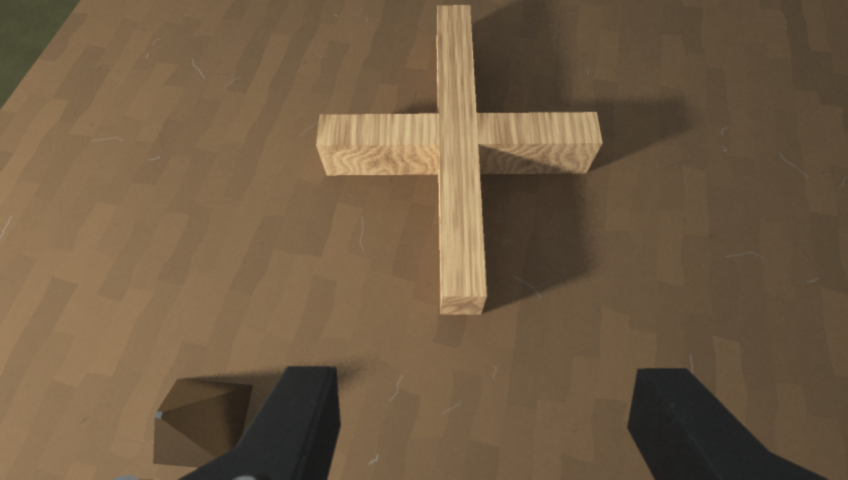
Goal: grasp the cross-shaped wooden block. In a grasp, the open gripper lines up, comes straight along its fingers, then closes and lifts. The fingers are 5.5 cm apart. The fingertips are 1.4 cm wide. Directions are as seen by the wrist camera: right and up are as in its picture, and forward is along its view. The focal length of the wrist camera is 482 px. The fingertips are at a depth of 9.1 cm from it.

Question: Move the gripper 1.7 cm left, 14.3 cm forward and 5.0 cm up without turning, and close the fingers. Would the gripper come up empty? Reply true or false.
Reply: true
